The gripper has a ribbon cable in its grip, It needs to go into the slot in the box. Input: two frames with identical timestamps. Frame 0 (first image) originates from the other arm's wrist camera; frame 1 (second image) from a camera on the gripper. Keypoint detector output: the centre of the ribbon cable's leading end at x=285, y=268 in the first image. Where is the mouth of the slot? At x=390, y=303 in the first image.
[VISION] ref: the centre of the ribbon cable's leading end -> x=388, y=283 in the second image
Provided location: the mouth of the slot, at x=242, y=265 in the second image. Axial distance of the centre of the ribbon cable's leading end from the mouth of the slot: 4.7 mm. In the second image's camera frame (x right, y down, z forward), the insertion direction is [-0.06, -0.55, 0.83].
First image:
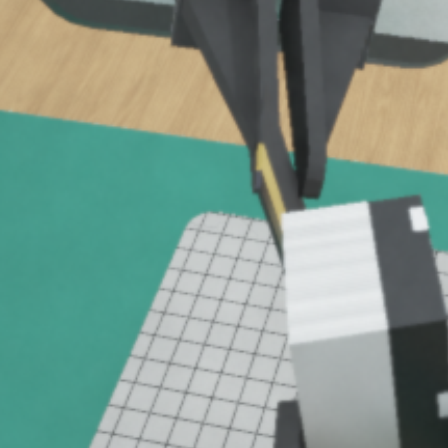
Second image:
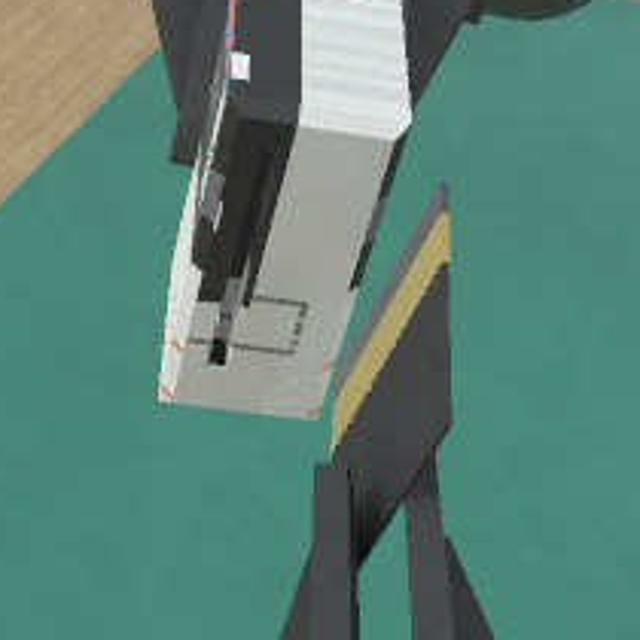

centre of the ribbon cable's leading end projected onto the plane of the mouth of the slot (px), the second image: x=386, y=249
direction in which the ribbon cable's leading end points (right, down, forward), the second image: [0.00, -0.58, 0.81]
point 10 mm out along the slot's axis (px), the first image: x=382, y=252

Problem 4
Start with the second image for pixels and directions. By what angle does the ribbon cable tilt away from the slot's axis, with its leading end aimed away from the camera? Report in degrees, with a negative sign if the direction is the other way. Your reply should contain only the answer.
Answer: -2.2

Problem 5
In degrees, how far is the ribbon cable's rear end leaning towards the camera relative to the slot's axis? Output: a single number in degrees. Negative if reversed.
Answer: -2.2
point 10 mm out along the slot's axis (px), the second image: x=238, y=340

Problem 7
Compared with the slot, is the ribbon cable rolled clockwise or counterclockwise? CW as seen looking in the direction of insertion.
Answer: clockwise

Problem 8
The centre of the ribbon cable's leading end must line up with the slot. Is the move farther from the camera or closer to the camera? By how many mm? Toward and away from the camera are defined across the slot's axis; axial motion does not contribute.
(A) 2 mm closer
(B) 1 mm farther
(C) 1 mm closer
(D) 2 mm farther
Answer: D

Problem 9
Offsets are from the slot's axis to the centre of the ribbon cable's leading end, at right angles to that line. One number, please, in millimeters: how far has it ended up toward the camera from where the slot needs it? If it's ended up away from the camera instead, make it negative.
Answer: +2 mm
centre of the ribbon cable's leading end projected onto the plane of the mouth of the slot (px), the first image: x=286, y=293
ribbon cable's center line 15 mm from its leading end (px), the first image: x=286, y=200

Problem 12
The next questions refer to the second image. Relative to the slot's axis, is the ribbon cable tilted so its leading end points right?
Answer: yes

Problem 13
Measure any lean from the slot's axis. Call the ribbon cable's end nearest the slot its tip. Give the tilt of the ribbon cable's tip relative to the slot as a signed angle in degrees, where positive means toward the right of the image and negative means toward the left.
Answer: +3.2°

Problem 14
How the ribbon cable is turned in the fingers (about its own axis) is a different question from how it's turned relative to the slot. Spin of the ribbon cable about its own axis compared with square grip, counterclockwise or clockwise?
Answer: clockwise

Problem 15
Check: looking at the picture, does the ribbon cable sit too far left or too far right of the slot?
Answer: Too far right

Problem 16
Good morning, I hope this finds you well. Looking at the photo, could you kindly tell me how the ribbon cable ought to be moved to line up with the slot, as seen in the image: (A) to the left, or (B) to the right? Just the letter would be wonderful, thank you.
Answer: A
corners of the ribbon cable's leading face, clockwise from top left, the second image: x=438, y=185, x=445, y=187, x=343, y=371, x=337, y=369
